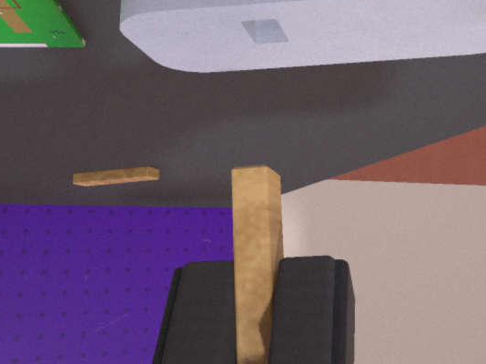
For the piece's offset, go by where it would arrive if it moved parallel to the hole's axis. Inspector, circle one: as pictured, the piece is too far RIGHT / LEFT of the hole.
Left
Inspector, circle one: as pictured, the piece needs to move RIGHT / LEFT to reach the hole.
Right
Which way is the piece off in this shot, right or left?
It's off to the left.
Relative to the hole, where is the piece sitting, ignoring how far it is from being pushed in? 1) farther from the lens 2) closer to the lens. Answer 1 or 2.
2
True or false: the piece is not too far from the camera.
True
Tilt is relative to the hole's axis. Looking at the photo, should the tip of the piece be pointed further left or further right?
It should be pointed further right.
